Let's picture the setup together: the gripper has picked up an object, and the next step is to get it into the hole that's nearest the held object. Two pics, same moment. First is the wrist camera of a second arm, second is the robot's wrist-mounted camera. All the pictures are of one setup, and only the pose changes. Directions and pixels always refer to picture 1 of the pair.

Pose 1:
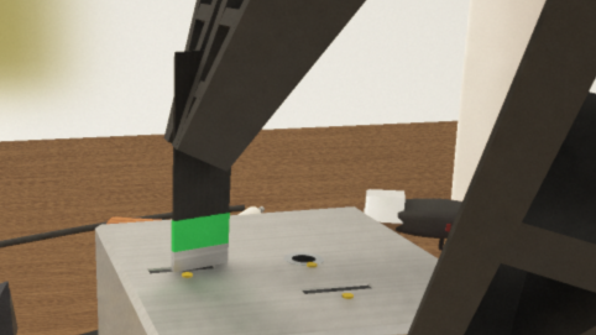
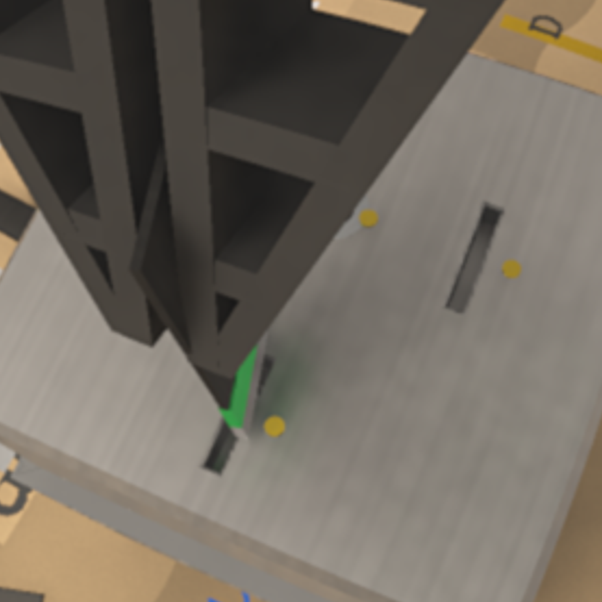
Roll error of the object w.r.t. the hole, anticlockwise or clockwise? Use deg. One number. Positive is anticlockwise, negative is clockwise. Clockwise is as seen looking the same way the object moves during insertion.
14
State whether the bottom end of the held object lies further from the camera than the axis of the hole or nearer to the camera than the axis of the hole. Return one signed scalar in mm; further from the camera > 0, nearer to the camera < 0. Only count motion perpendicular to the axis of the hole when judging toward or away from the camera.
0.8
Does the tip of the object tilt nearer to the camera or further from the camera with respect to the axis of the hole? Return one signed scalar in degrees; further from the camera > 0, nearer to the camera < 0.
0
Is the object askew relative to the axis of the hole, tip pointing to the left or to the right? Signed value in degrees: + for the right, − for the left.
0
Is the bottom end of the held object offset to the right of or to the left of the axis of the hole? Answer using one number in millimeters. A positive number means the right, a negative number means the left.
3.4
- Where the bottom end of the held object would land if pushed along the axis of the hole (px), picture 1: [199, 267]

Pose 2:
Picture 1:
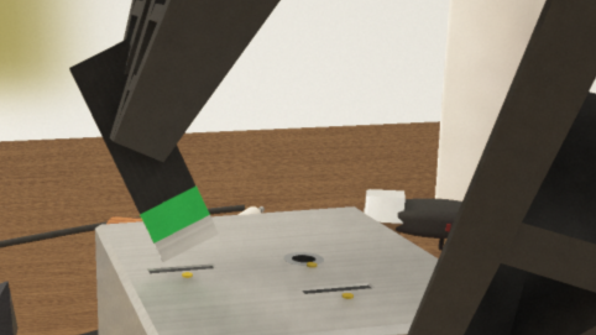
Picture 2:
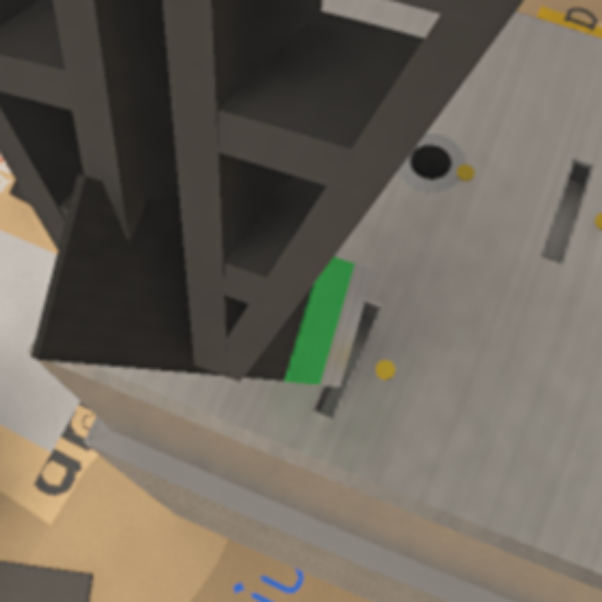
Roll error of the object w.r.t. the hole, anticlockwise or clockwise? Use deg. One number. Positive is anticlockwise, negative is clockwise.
0
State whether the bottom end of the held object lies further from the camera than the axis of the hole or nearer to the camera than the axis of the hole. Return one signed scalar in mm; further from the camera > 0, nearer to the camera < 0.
0.5
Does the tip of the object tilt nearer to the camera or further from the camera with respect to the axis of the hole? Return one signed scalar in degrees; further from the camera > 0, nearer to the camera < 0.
-12
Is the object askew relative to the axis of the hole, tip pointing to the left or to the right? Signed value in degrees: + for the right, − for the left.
27
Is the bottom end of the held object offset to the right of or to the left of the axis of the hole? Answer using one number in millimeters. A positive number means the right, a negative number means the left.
1.6
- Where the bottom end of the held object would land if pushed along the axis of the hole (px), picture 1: [190, 267]
